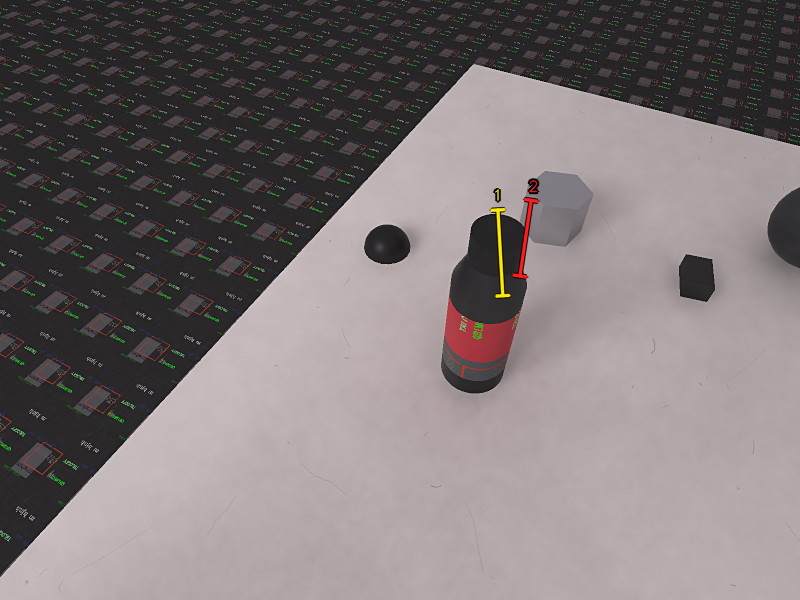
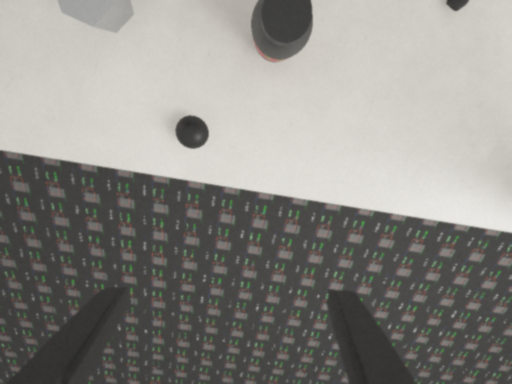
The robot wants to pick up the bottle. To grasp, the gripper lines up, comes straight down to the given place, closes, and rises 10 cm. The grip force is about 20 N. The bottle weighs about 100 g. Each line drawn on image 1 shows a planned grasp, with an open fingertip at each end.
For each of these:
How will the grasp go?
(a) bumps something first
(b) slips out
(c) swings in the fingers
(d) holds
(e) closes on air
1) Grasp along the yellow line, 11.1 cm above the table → d
